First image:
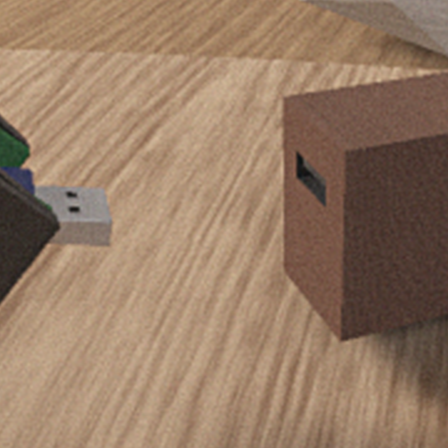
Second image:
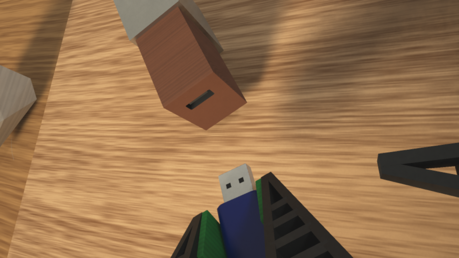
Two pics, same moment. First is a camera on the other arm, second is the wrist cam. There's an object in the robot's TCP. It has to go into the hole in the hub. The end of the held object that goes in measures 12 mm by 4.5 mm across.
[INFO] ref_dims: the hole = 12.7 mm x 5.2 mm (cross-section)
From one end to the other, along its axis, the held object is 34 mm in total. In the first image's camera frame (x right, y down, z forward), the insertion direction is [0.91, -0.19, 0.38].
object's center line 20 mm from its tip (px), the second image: (247, 222)
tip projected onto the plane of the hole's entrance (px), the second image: (199, 100)
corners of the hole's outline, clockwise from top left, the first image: (295, 149), (326, 179), (326, 208), (295, 177)
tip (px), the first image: (107, 216)
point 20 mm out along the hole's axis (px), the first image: (197, 200)
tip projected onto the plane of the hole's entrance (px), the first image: (309, 177)
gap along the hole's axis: 35 mm
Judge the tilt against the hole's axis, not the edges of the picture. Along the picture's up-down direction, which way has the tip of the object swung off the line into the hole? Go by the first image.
Downward
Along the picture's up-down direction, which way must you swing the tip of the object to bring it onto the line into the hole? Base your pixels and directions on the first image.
Upward
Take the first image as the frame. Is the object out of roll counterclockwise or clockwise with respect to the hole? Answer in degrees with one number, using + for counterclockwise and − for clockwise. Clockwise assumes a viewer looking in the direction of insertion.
0
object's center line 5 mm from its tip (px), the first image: (76, 215)
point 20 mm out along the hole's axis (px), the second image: (218, 138)
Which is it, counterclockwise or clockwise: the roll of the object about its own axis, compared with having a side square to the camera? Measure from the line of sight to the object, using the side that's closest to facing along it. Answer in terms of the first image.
clockwise
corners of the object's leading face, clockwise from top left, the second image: (217, 175), (245, 162), (250, 166), (223, 179)
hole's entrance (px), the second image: (200, 99)
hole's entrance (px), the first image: (310, 178)
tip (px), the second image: (234, 171)
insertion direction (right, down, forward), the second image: [-0.41, -0.80, 0.44]
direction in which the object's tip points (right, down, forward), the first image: [0.93, 0.04, 0.37]
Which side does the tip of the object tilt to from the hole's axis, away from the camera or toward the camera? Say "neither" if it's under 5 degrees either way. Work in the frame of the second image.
away
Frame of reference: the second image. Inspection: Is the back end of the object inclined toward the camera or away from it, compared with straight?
The back end is inclined 9° toward the camera.
